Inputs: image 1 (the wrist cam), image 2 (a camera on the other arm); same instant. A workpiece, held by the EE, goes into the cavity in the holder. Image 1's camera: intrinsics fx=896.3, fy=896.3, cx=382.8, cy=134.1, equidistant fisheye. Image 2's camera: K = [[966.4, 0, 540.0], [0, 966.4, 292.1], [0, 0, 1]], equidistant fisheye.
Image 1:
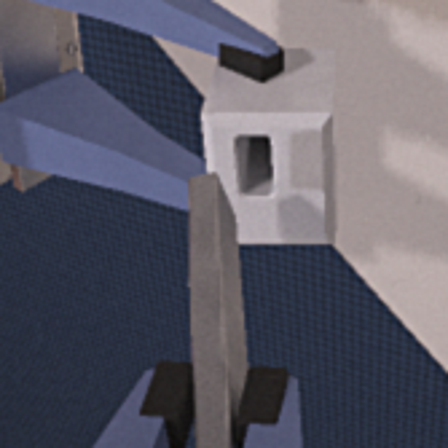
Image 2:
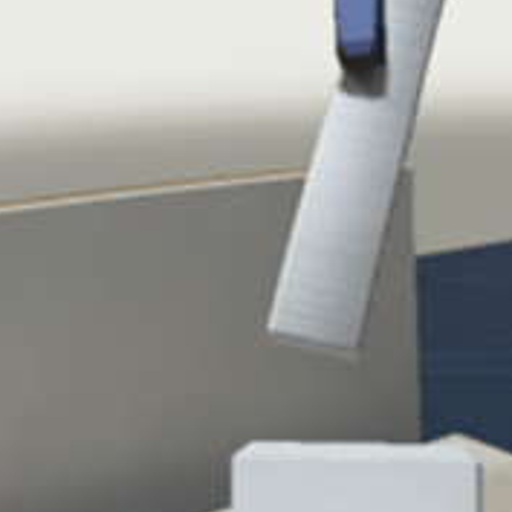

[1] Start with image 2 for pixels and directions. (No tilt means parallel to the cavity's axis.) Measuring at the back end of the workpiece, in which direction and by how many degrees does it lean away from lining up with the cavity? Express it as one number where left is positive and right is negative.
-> -11°
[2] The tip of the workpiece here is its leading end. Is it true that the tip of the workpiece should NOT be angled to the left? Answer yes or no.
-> yes
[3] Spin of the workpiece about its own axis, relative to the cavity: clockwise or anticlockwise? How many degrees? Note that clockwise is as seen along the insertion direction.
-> Anticlockwise, 12°
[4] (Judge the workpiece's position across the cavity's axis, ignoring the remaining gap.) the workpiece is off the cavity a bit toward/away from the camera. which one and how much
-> toward, 7.1 mm
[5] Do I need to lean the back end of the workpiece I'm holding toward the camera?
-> Yes.
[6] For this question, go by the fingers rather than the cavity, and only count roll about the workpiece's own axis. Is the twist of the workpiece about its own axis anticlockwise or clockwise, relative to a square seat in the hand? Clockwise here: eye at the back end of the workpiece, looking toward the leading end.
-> Anticlockwise
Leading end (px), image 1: (212, 198)
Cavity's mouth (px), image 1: (255, 167)
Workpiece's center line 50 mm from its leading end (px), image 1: (223, 398)
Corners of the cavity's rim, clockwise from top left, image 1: (235, 136), (270, 136), (274, 197), (240, 197)
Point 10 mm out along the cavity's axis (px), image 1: (251, 192)
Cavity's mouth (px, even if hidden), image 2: (330, 446)
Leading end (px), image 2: (312, 347)
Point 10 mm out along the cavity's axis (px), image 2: (331, 383)
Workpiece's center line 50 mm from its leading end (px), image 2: (384, 68)
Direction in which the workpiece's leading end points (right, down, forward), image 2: [-0.16, 0.93, -0.34]
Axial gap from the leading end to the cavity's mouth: 14.7 mm
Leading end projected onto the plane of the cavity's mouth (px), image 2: (310, 444)
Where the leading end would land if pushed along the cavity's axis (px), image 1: (221, 161)
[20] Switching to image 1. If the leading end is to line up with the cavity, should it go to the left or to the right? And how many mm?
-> Right, 7.8 mm
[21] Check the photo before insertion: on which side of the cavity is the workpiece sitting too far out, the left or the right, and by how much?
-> The left, 7.8 mm
